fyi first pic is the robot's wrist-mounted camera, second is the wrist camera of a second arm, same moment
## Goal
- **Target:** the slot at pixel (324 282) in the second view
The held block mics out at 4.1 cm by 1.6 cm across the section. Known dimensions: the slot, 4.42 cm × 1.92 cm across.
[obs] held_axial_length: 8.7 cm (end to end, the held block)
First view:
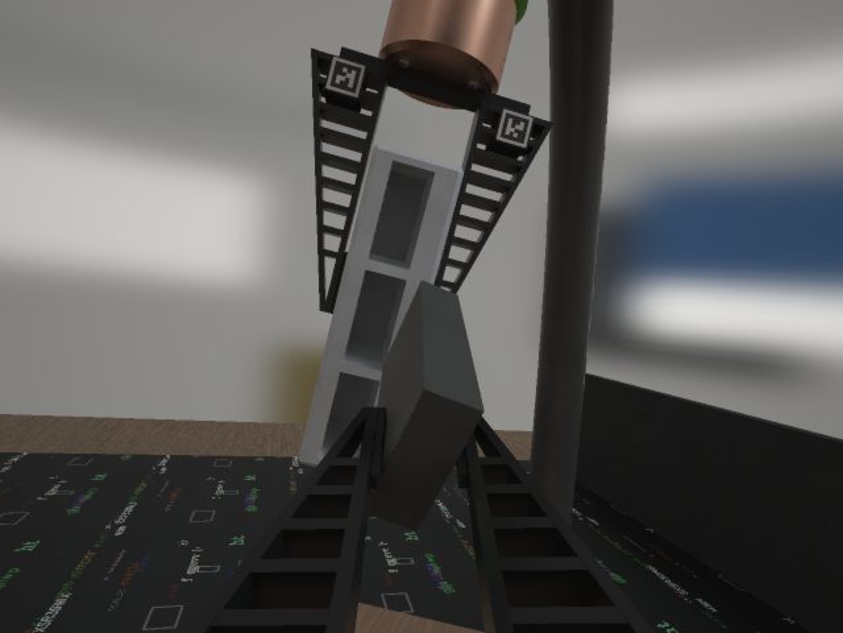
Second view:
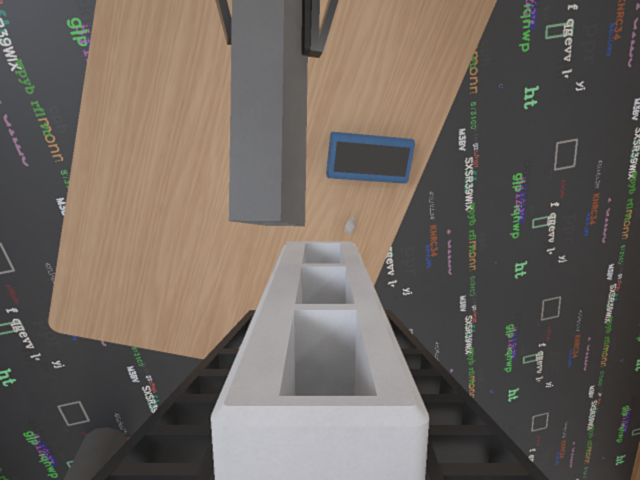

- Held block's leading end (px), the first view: (419, 330)
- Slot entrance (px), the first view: (374, 321)
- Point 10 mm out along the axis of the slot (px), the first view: (373, 325)
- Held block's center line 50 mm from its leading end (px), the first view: (420, 390)
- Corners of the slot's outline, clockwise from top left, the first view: (365, 269), (406, 280), (382, 371), (342, 362)
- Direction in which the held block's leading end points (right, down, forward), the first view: [-0.01, -0.36, 0.93]
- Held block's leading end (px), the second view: (272, 224)
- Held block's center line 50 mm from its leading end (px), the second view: (274, 81)
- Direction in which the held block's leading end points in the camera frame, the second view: [-0.02, 1.00, 0.00]
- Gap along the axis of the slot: 23.2 mm
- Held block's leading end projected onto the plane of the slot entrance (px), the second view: (274, 287)
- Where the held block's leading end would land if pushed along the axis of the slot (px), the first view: (415, 319)

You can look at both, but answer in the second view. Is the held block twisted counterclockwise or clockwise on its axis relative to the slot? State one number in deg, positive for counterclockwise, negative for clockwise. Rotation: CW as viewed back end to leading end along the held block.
-8

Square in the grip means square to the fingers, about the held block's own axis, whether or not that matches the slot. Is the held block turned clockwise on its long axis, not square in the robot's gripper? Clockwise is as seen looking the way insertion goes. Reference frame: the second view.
Yes

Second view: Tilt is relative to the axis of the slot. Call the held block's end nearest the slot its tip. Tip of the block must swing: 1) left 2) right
2

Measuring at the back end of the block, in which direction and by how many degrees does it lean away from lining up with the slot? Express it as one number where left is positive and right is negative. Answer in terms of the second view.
-2°

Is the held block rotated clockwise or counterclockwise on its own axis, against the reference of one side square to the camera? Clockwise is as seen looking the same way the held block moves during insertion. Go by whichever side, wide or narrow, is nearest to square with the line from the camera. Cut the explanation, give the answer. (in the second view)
Clockwise

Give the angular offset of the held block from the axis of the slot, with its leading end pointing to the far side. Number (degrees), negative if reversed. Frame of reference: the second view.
-11

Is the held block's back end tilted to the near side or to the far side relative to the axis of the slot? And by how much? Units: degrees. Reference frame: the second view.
Far side, 11 degrees

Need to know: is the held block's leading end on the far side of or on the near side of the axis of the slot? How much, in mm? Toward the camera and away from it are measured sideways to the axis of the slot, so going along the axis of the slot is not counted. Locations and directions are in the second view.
Near side, 4.4 mm

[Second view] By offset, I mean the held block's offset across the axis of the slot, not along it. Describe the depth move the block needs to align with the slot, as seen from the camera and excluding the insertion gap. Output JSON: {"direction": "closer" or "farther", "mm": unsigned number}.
{"direction": "farther", "mm": 4.4}

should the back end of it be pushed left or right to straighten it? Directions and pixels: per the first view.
right
